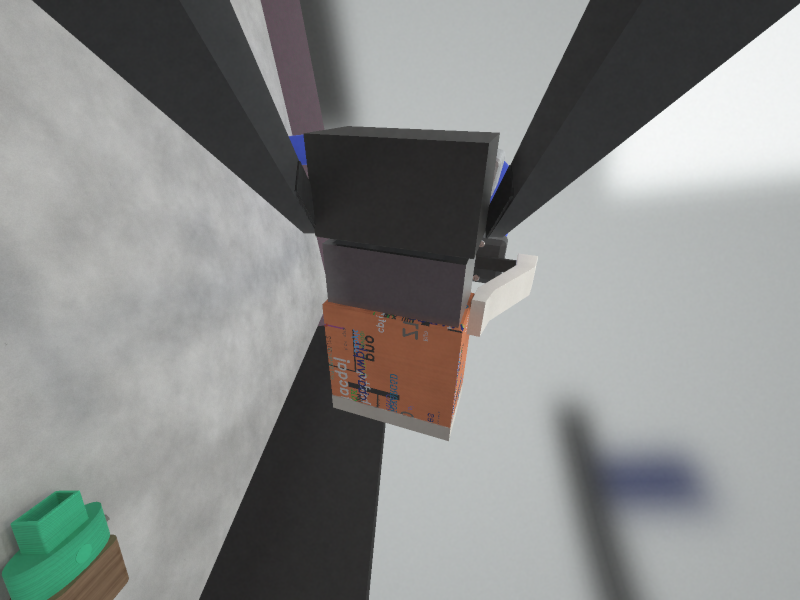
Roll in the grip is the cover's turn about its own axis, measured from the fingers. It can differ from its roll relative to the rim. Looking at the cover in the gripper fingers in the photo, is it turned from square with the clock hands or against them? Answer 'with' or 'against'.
with
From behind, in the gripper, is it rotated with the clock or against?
with
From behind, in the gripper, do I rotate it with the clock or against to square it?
against
